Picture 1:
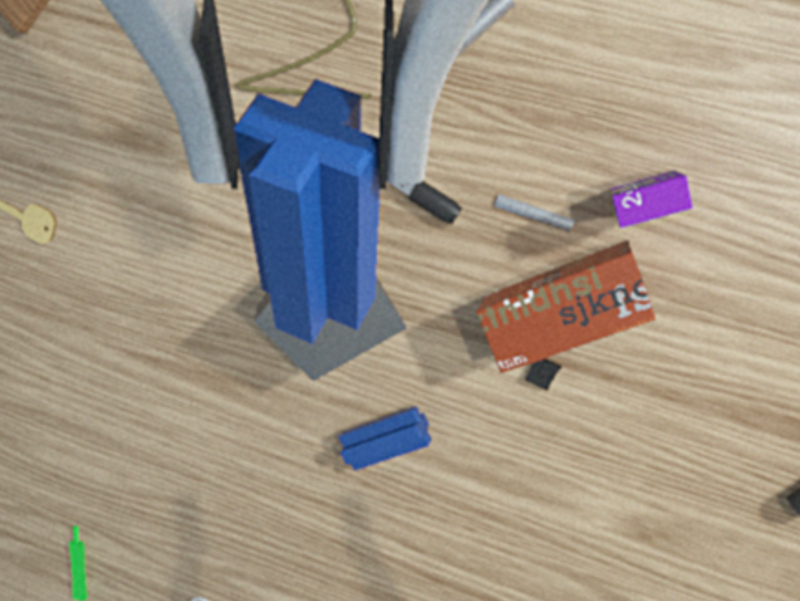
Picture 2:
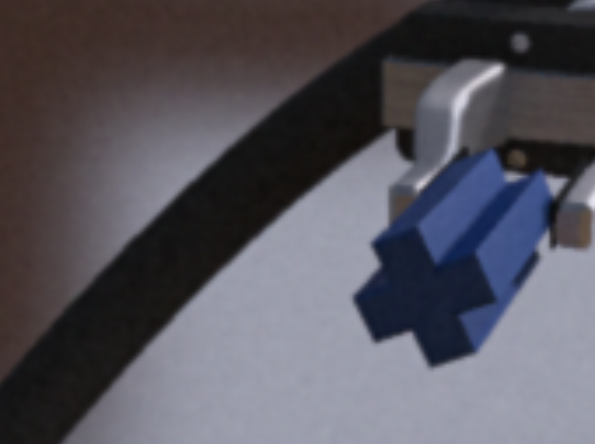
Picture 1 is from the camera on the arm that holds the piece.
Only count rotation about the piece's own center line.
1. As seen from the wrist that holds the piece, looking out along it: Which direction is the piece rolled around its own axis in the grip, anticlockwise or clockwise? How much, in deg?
Clockwise, 26 deg

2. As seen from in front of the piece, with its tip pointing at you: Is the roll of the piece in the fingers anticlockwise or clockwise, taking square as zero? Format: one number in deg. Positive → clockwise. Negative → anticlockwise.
-26

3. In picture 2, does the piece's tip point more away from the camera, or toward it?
Toward
